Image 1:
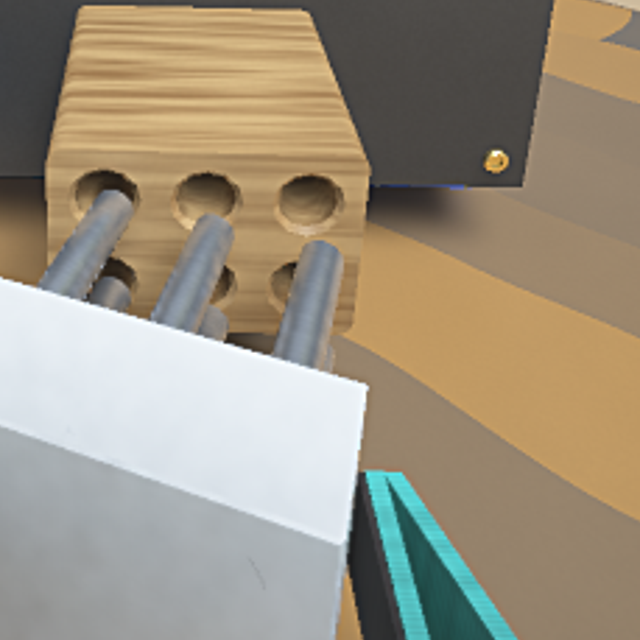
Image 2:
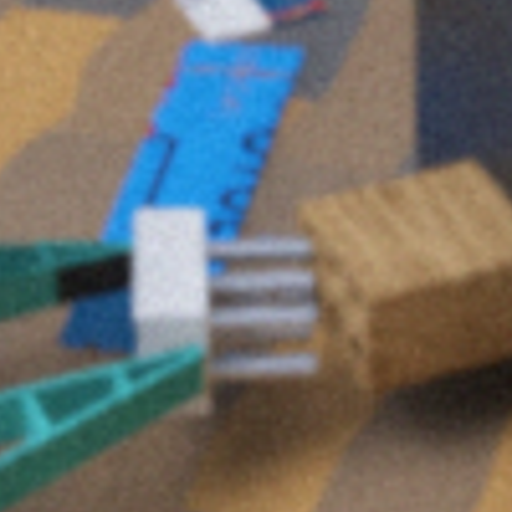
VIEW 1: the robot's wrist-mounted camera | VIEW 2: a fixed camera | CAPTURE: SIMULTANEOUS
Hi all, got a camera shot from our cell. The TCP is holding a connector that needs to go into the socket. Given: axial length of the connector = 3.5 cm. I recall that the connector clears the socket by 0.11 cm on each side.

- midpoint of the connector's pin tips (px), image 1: [211, 277]
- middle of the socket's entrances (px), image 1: [204, 245]
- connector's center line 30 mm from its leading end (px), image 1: [111, 518]
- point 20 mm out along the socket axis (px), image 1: [215, 387]
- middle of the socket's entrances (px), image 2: [333, 298]
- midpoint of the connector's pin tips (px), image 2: [311, 306]
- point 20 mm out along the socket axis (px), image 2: [242, 322]
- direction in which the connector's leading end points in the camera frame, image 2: [0.99, -0.04, 0.11]
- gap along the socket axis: 5.0 mm
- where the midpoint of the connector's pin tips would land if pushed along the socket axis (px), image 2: [334, 300]
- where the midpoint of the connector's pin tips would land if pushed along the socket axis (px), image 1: [209, 247]
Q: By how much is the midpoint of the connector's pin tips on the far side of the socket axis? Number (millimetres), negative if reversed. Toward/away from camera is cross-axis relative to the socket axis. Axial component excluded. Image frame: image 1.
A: +0.3
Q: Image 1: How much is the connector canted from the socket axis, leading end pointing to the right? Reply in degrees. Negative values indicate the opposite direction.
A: +19
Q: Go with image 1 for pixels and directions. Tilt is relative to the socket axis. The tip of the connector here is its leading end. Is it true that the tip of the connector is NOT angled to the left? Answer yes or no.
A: yes
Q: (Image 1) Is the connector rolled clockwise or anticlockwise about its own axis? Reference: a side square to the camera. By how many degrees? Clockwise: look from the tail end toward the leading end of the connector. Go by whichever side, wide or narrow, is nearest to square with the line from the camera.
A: anticlockwise, 16°
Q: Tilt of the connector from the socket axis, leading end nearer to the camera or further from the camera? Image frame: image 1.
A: further
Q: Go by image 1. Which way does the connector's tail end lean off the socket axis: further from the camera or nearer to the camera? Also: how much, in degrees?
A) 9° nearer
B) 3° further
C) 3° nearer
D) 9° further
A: C
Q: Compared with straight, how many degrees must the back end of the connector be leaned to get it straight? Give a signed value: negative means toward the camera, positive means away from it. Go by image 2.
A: -15°
